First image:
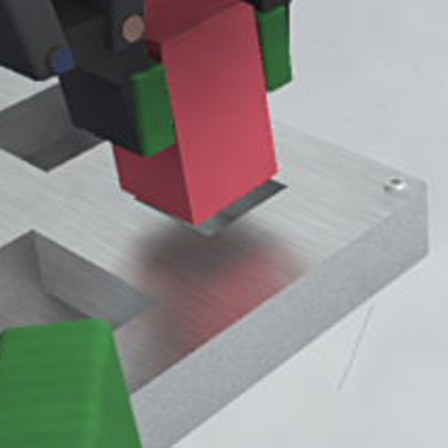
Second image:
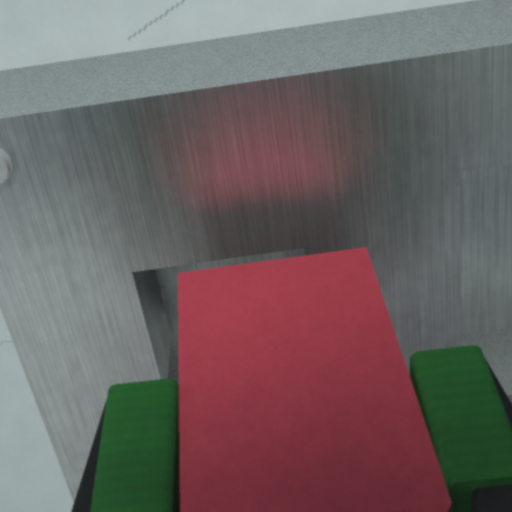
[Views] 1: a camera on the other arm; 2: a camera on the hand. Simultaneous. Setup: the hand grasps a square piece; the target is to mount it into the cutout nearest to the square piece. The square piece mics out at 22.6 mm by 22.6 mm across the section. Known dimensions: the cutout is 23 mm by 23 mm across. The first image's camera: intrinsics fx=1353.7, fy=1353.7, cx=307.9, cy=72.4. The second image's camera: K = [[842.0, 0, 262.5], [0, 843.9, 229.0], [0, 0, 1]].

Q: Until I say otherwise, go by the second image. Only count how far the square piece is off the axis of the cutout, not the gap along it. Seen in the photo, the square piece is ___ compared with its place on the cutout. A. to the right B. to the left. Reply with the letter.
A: A

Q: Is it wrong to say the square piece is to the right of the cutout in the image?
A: No

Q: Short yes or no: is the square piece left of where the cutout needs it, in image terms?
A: No

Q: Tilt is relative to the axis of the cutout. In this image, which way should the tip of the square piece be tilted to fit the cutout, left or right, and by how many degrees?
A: Right, 2 degrees

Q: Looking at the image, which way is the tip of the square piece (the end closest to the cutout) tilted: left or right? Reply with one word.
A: left

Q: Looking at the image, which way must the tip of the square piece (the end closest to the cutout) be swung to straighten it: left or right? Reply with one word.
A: right

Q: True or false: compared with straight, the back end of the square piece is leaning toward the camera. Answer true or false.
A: false

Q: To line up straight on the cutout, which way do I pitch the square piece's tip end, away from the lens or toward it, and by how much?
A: Away from the lens, 2°

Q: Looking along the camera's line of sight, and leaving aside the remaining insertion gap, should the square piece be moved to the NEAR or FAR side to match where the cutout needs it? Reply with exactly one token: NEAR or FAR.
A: FAR

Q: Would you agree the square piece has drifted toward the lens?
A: Yes

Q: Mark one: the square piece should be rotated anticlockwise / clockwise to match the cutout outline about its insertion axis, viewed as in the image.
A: anticlockwise

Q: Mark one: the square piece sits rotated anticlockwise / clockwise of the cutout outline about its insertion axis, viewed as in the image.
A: clockwise

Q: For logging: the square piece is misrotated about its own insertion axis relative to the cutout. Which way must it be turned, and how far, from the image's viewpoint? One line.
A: counterclockwise 2 degrees
